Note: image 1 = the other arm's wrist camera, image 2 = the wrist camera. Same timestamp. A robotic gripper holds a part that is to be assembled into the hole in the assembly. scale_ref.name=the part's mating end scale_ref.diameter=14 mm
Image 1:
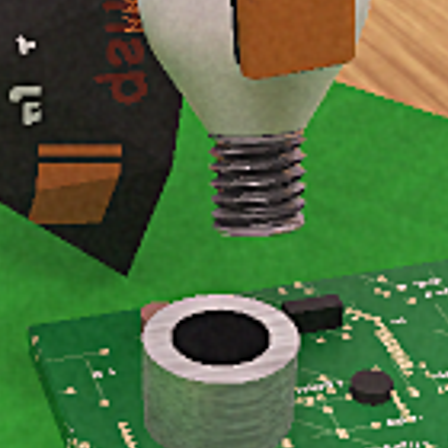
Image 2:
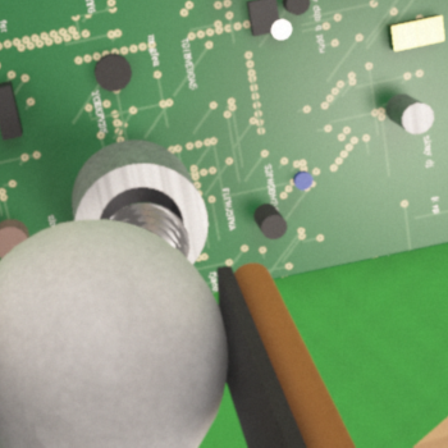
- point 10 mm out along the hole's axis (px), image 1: (223, 280)
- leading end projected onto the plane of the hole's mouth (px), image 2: (136, 201)
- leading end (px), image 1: (258, 227)
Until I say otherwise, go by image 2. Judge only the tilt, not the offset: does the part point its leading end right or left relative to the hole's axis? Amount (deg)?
right, 17.9°
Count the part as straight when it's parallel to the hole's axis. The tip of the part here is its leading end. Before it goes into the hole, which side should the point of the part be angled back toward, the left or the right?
It should be angled back toward the left.
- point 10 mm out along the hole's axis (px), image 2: (147, 250)
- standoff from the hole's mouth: 18 mm
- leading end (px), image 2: (147, 241)
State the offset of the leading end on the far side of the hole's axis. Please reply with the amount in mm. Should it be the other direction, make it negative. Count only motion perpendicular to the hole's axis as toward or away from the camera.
-5
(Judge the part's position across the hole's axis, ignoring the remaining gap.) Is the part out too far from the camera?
No
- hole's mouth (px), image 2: (141, 227)
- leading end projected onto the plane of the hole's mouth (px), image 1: (252, 332)
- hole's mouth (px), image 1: (220, 337)
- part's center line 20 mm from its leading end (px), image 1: (255, 83)
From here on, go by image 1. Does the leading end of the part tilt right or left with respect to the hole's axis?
right
